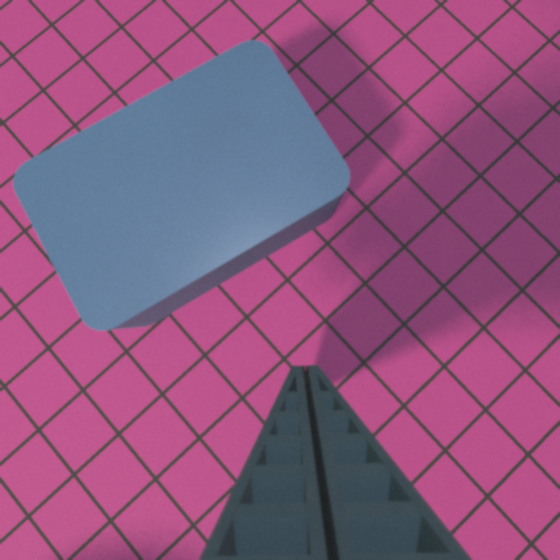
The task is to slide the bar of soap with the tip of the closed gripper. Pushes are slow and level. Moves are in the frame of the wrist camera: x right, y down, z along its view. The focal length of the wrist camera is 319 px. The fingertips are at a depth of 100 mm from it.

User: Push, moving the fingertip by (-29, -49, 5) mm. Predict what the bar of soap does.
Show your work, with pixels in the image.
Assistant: The push goes from (304, 387) to (215, 233).
In the image, it goes mostly up.
The center of mass is at (193, 194). Projected to the push's height, it's at (196, 198).
The push's line passes through the center of mass.
Pushing up, through the center of mass, slides it with almost no turn.
Answer: It slides along with almost no turn.

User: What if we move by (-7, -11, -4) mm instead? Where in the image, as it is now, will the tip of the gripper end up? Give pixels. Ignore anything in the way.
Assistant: (283, 353)
